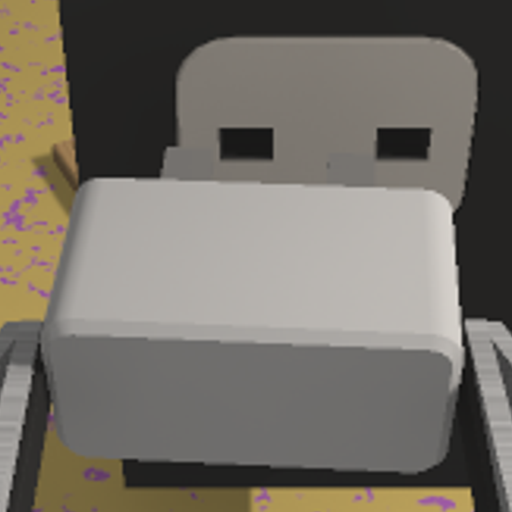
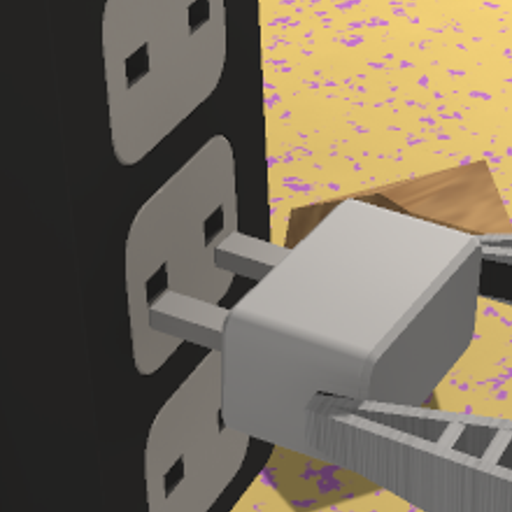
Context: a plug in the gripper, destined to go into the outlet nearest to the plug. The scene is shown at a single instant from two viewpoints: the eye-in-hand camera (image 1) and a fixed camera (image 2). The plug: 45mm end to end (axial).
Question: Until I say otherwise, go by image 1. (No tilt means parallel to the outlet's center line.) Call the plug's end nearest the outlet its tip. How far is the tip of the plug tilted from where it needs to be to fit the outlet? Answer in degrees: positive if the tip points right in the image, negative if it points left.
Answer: +4°
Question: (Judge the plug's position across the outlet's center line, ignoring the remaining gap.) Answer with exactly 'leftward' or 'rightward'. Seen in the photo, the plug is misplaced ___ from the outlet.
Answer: leftward
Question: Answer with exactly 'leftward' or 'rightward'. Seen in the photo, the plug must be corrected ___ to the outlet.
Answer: rightward
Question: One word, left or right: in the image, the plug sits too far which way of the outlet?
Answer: left
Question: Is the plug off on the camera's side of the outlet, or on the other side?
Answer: the camera's side
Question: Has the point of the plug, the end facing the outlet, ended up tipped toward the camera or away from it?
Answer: Toward the camera
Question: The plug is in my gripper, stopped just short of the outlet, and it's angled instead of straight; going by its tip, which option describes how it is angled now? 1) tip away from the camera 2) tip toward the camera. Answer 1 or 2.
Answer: 2
